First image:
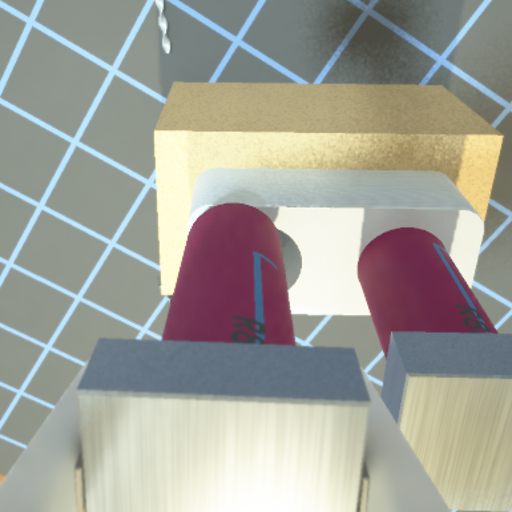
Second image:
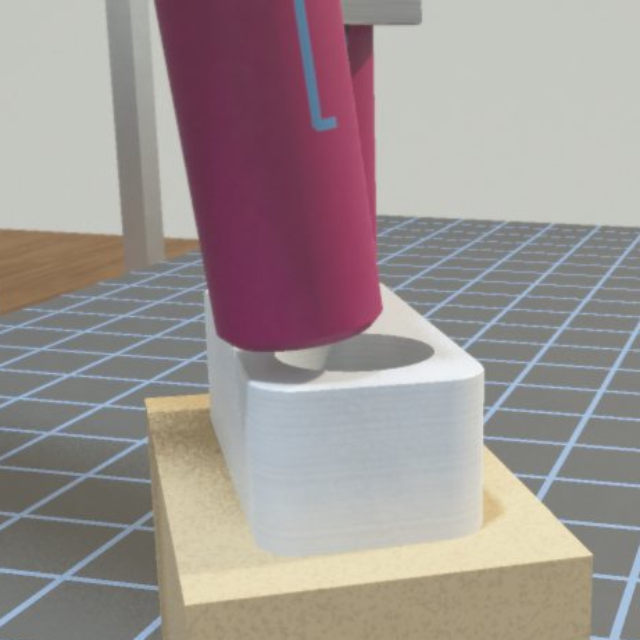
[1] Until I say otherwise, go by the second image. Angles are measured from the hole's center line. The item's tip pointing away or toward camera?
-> away
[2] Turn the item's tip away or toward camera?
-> toward
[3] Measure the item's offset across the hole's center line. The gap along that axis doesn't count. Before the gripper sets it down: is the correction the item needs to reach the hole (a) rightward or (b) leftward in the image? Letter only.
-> a
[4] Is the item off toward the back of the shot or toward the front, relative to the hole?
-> Toward the front
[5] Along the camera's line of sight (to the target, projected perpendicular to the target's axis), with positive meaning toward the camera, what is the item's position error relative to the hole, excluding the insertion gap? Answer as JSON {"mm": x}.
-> {"mm": 10}
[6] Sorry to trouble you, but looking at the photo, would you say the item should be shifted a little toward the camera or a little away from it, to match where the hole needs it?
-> away
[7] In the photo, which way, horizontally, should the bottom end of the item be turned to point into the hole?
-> Left
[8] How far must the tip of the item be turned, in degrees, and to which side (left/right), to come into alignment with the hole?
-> 7 degrees, left
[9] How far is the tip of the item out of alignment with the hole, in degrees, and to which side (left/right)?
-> 7 degrees, right
